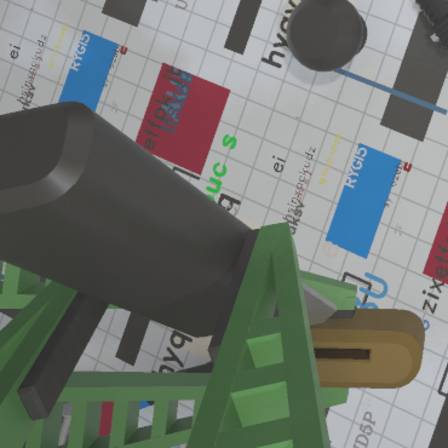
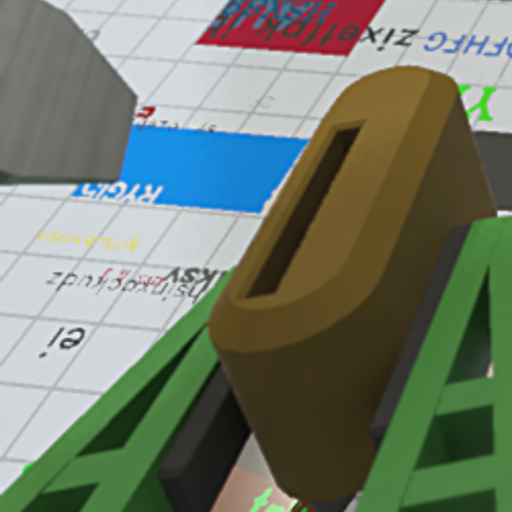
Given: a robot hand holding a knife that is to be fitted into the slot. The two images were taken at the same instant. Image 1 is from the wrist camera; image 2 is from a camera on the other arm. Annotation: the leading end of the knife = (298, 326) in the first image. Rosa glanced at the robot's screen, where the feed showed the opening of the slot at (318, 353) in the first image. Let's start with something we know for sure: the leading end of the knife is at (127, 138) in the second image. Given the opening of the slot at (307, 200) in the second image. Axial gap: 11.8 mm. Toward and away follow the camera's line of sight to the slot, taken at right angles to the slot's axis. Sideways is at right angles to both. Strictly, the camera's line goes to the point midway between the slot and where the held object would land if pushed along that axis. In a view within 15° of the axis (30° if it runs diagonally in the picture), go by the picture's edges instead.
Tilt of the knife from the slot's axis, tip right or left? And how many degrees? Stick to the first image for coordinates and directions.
Right, 24 degrees
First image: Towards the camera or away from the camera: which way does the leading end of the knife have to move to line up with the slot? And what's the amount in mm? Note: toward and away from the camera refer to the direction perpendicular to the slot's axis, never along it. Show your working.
The first image: tip at (298, 326), slot at (318, 353)
The second image: tip at (127, 138), slot at (307, 200)
Let g be the gap along the axis, d the offset away from the first image's camera, and s the offset to the right in the first image
s ≈ -7.6 mm
In the first image it looks -3.2 mm out along the axis: 0.37 g + 0.93 d + 0.05 s = -3.2
In the second image it looks 11.1 mm out along the axis: 0.86 g - 0.41 d + 0.3 s = 11.1
Solving: g = 11.9 mm, d = -7.8 mm
Answer: Away, 7.8 mm
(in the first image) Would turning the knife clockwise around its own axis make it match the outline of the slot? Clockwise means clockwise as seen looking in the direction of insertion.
Yes
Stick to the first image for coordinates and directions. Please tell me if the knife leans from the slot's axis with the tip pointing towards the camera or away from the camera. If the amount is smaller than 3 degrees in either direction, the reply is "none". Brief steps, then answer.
Tip at (298, 326)
50 mm back along its center line: (193, 268)
If it were straight, that would be at (230, 429)
The difference has a component of 102.4 px towards the camera
At about 6.25 px/mm, that's 102.4 / 6.25 = 16.4 mm
Its rear end leans asin(16.4 / 50) = 19° that way, so its tip points away from the camera
Answer: Away
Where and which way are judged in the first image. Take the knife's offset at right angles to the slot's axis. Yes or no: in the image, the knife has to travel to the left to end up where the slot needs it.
No
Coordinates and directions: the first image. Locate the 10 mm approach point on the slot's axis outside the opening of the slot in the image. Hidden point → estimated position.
(310, 369)
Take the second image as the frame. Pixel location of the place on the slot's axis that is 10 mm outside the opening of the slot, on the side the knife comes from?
(272, 112)
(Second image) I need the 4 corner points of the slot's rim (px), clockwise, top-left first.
(335, 126), (361, 122), (272, 290), (241, 296)
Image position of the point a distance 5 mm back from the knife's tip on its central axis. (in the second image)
(72, 109)
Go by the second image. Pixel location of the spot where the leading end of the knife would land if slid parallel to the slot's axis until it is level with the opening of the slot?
(175, 245)
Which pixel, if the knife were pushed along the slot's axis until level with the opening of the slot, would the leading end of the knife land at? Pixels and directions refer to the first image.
(308, 310)
